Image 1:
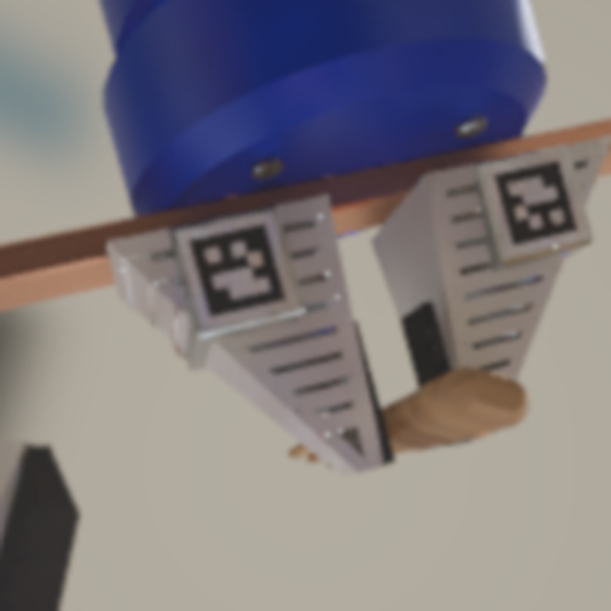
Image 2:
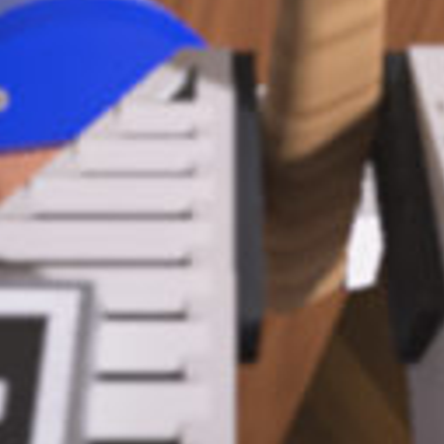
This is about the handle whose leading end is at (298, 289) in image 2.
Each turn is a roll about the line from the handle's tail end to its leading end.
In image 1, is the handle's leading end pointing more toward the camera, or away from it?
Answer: toward
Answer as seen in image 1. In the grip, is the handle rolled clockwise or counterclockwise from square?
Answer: clockwise
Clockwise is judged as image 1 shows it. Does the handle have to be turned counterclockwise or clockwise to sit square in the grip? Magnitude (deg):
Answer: 29° counterclockwise
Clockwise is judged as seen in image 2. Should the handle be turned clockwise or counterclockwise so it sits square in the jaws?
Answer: clockwise
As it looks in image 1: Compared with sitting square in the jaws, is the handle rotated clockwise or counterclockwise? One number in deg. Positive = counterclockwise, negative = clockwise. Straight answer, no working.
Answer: -29
